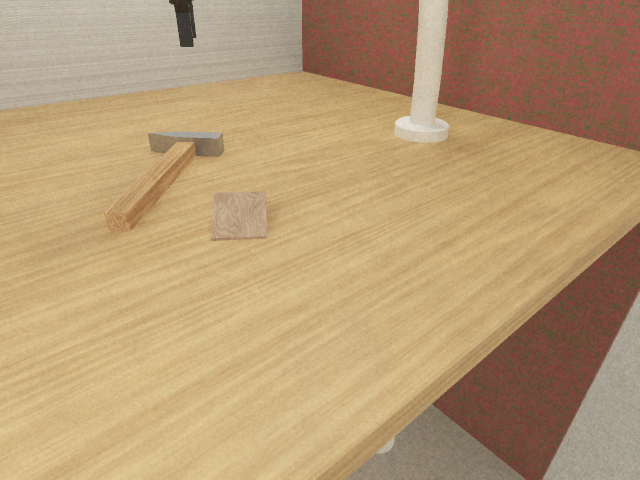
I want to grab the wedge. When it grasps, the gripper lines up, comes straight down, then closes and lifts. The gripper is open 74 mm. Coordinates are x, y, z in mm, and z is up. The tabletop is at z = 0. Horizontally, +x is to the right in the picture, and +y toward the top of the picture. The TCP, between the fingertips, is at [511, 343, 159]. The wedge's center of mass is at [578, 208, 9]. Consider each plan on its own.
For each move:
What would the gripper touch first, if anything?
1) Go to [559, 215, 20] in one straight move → Nothing
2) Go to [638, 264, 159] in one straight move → Nothing
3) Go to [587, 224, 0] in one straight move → The wedge
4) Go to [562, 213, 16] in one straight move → Nothing
